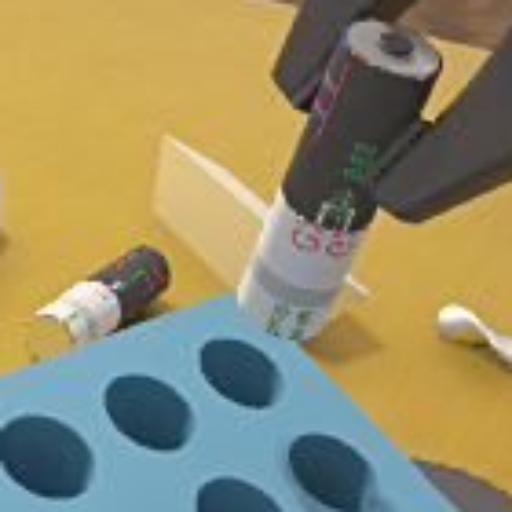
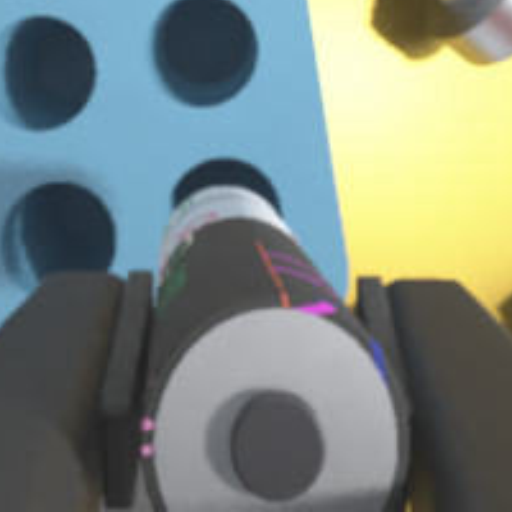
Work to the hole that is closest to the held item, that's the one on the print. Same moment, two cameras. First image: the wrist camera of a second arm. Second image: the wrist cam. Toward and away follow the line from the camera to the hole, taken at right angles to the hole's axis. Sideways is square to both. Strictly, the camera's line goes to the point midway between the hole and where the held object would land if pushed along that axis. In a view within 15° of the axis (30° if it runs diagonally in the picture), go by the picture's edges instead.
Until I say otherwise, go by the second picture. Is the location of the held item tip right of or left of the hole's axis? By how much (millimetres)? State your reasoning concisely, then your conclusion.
Tip at (224, 253), hole at (224, 217)
Gap along the axis ≈ 19.7 mm
Pushed straight in, it lands at (224, 217)
Its miss has a component of 0.1 px left
Scale that way ≈ 6.0 px/mm
Offset = 0.1 / 6.0 = 0.0 mm
Answer: 0.0 mm
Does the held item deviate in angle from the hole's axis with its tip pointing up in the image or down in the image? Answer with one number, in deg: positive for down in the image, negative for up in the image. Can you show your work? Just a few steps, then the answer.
Tip at (224, 253)
50 mm back along its center line: (256, 367)
If it were straight, that would be at (223, 432)
The difference has a component of 62.9 px up in the image
At about 12.65 px/mm, that's 62.9 / 12.65 = 5.0 mm
Its rear end leans asin(5.0 / 50) = 6° that way, so its tip points down in the image
Answer: 6
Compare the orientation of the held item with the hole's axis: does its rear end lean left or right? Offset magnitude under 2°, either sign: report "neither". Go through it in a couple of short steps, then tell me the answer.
Tip at (224, 253)
50 mm back along its center line: (256, 367)
If it were straight, that would be at (223, 432)
The difference has a component of 33.1 px right
At about 11.86 px/mm, that's 33.1 / 11.86 = 2.8 mm
Its rear end leans asin(2.8 / 50) = 3° that way, so its tip points left
Answer: Right
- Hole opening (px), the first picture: (241, 372)
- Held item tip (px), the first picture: (280, 308)
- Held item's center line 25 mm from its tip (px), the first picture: (320, 216)
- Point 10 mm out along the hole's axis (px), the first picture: (260, 340)
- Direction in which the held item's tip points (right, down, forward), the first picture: [-0.19, 0.79, 0.59]
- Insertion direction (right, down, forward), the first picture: [-0.30, 0.76, 0.57]
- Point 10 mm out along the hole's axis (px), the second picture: (224, 233)
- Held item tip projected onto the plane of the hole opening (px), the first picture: (241, 372)
